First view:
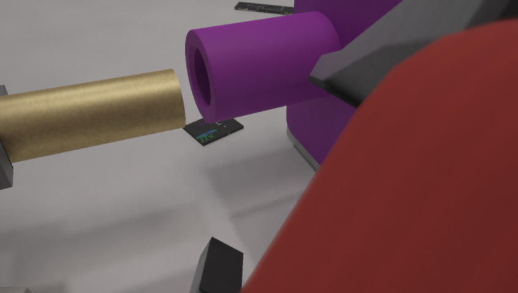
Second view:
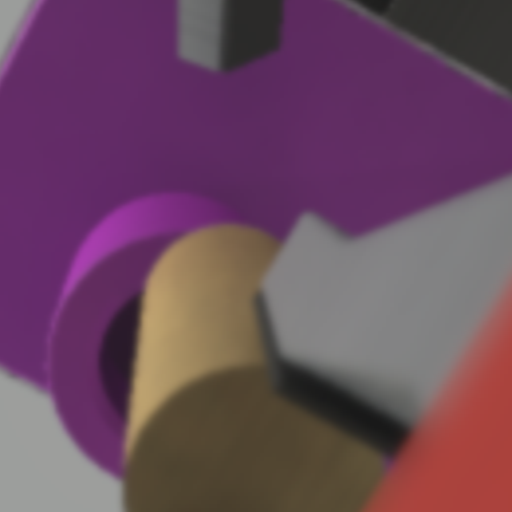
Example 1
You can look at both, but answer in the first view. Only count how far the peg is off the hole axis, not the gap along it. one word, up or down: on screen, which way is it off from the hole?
down
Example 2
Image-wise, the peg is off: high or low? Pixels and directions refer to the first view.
Low
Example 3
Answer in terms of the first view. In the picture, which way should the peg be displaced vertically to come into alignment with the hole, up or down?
Up
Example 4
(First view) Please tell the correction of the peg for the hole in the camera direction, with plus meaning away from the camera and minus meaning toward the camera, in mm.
+11.0 mm
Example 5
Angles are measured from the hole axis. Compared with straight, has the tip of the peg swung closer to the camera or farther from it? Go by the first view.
closer
